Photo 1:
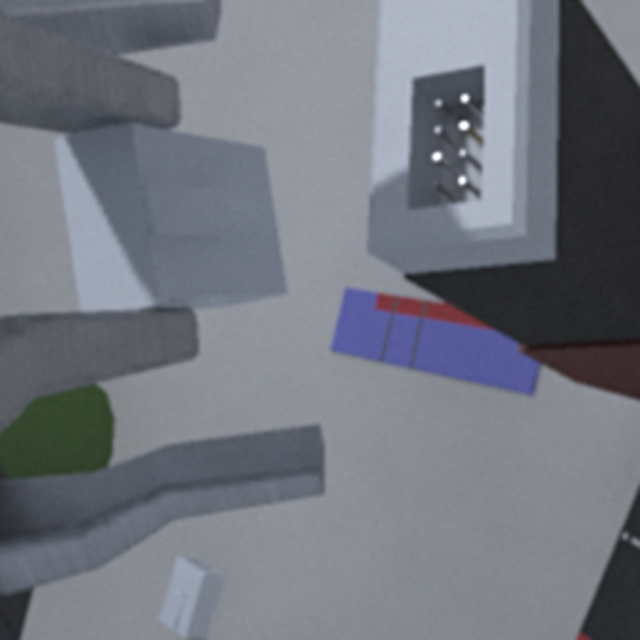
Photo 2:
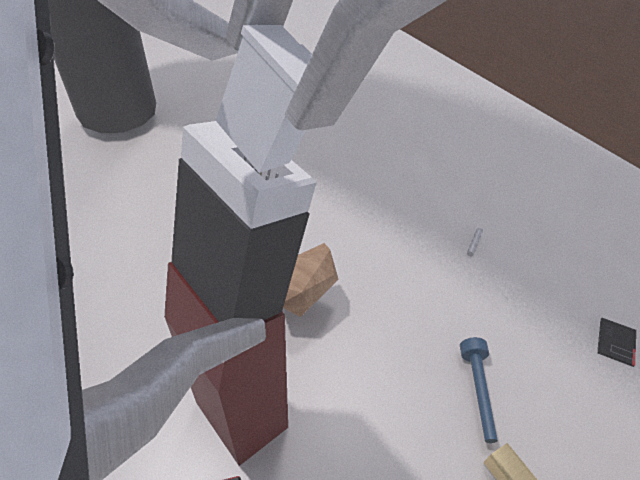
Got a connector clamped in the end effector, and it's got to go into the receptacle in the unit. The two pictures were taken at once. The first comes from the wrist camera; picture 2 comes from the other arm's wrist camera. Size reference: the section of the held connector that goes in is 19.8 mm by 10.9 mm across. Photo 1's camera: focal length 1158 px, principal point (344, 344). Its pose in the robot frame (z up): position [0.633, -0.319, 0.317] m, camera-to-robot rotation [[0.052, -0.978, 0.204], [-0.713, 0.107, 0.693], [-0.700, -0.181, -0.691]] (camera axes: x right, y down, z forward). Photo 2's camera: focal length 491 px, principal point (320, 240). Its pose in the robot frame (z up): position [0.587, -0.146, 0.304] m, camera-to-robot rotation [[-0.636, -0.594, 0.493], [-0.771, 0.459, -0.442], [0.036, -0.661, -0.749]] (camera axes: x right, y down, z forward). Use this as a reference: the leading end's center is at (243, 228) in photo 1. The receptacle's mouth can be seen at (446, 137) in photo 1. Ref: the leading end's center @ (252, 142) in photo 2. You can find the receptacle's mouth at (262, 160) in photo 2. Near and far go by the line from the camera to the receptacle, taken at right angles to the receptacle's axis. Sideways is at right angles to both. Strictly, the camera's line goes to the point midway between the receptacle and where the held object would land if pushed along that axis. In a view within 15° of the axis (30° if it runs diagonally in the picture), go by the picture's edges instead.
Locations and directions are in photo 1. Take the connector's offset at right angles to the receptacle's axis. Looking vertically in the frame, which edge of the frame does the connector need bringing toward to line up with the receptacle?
The top edge

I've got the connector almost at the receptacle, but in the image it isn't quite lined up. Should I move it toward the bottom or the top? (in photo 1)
top

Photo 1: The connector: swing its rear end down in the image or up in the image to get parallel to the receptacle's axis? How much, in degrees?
up, 11.7 degrees

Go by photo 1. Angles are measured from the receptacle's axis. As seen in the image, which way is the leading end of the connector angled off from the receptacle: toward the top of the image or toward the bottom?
top

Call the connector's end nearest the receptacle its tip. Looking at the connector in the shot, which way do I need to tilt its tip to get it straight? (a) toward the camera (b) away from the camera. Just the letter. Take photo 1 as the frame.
a

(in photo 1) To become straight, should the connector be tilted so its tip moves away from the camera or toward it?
It should be tilted so its tip moves toward the camera.

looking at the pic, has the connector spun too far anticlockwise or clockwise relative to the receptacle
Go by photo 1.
anticlockwise

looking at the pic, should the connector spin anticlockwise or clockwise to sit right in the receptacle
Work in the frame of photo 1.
clockwise

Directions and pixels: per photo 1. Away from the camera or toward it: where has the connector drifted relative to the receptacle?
Away from it

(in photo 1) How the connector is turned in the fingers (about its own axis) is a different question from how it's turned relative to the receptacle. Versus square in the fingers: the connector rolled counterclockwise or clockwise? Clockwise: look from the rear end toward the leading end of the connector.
counterclockwise
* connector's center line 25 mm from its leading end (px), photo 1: (124, 221)
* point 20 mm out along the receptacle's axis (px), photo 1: (382, 82)
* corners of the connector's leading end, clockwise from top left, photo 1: (199, 165), (265, 147), (289, 294), (222, 307)
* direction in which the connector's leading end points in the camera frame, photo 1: [0.48, -0.05, 0.88]
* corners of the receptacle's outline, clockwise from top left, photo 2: (231, 148), (258, 143), (294, 173), (266, 180)
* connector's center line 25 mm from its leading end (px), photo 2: (284, 65)
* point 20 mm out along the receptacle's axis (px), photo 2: (272, 106)
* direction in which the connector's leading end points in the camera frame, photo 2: [-0.40, 0.58, 0.71]
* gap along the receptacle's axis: 20.3 mm
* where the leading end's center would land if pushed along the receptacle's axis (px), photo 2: (241, 203)
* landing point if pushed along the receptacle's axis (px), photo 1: (319, 267)

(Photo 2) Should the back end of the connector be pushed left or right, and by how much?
Left, 9.9°

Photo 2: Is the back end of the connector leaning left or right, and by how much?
Right, 9.9°

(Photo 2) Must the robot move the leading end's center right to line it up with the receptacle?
yes

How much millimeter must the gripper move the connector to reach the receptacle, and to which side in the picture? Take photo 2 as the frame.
3.8 mm to the right
